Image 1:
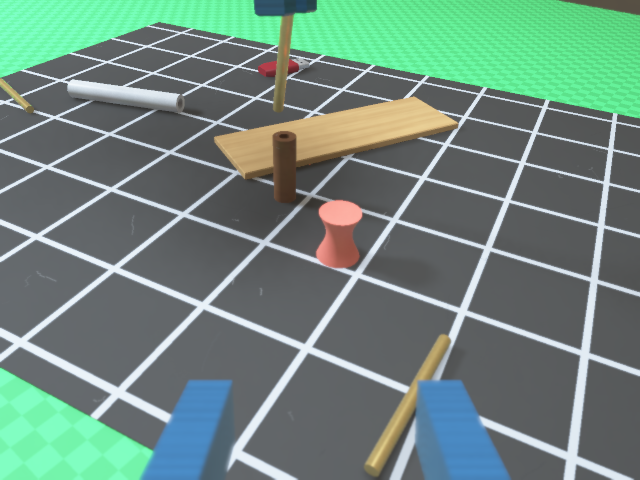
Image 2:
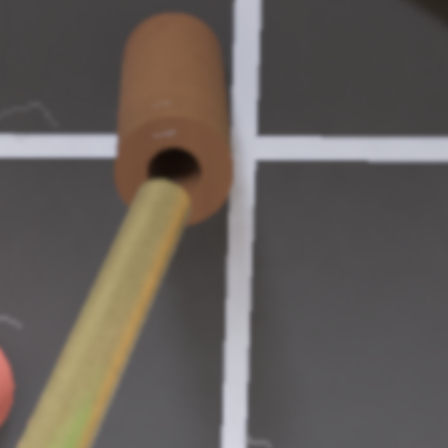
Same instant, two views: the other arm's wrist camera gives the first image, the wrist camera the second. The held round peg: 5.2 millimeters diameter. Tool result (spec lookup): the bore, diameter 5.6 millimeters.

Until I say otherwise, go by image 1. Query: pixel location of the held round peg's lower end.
(278, 108)

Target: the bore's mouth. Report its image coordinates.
(284, 136)

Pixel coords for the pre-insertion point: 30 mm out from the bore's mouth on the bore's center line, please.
(283, 78)

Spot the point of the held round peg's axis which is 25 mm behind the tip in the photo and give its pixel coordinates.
(282, 68)

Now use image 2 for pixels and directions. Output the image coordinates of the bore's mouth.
(173, 172)

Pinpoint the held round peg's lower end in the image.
(163, 202)

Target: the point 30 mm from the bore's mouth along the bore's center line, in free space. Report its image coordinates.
(175, 304)

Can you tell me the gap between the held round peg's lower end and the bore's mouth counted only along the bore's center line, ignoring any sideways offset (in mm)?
15

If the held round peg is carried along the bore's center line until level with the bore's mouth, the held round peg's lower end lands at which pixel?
(163, 145)

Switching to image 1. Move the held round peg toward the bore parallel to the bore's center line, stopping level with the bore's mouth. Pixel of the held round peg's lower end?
(278, 135)

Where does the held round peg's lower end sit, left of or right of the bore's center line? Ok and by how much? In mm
3 mm left

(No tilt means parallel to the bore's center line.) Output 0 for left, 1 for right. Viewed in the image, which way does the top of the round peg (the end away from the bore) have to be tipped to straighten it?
0

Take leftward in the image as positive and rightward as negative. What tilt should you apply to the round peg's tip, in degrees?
-5°

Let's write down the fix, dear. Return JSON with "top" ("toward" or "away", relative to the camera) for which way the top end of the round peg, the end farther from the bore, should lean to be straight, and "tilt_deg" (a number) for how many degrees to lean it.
{"top": "away", "tilt_deg": 21}

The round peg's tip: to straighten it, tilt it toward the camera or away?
Toward, by 21°.
